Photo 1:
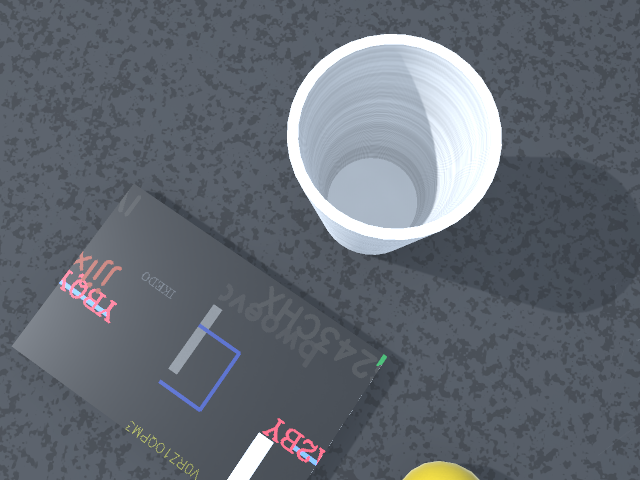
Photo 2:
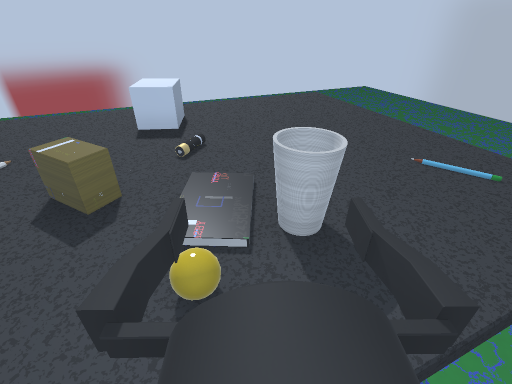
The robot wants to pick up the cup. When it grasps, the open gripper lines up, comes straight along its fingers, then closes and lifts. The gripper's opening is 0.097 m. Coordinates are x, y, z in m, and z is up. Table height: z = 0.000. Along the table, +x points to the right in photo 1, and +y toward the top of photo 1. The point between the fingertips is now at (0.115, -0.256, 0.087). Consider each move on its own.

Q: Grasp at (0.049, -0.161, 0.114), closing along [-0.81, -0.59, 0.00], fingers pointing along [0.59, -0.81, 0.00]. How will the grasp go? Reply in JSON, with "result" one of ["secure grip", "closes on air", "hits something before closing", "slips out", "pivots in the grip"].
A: {"result": "closes on air"}

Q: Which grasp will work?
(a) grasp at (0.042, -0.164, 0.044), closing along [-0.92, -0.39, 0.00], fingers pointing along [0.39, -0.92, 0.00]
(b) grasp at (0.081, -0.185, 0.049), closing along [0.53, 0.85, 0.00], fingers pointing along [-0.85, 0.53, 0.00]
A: (a)

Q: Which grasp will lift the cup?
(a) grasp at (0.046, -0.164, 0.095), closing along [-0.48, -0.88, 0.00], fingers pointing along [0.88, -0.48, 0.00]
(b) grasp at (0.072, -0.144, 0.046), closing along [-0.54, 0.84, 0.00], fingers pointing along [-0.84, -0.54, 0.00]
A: (a)

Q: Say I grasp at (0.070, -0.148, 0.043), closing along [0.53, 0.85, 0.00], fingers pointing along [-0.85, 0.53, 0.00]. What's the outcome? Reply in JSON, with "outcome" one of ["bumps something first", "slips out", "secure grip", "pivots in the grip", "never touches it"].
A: {"outcome": "bumps something first"}

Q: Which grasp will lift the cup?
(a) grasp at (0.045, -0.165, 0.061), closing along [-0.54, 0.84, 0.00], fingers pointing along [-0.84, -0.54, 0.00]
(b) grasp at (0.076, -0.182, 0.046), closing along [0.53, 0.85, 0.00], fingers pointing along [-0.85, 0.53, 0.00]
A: (a)

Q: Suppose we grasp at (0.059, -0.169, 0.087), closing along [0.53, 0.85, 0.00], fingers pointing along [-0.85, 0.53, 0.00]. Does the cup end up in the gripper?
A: Yes
